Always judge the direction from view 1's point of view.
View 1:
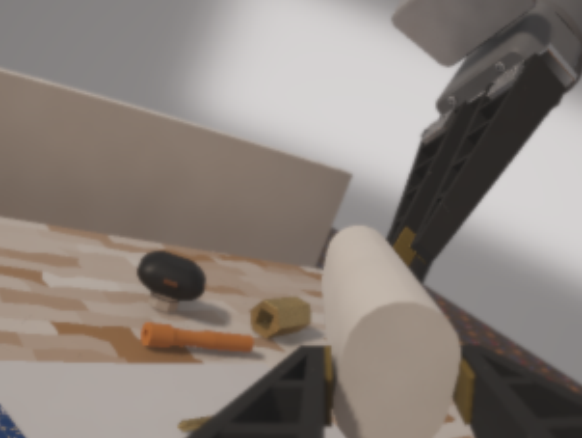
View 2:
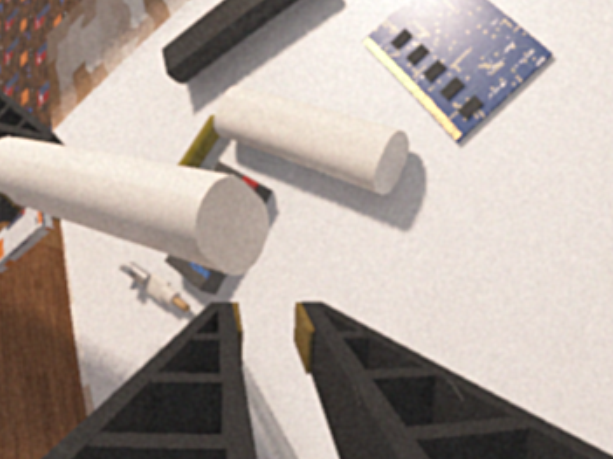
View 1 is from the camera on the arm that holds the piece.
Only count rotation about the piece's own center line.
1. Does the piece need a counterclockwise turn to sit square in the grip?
yes
